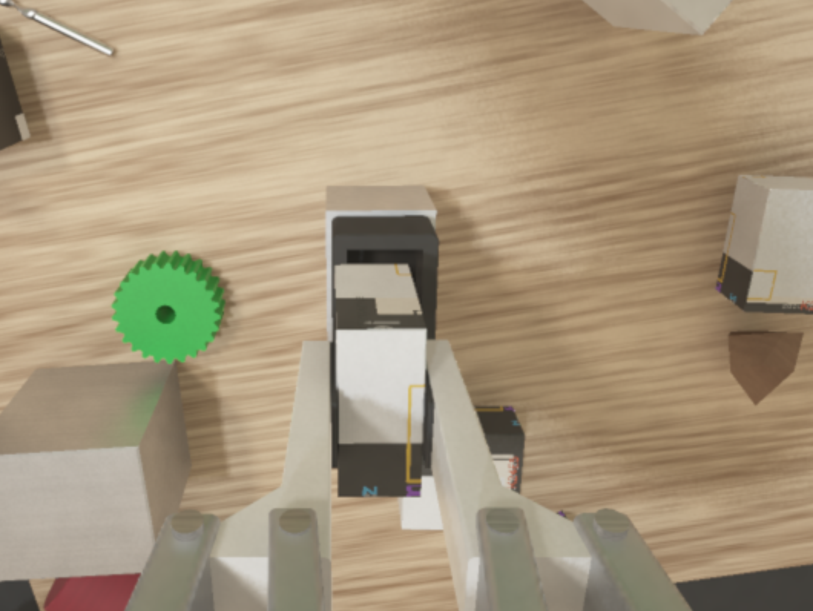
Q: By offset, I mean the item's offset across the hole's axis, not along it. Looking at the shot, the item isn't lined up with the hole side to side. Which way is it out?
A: Left
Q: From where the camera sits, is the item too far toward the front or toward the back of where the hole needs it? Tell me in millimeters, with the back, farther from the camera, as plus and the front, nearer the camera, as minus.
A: -2 mm
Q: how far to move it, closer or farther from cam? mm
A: farther, 2 mm
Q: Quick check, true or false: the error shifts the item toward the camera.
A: True
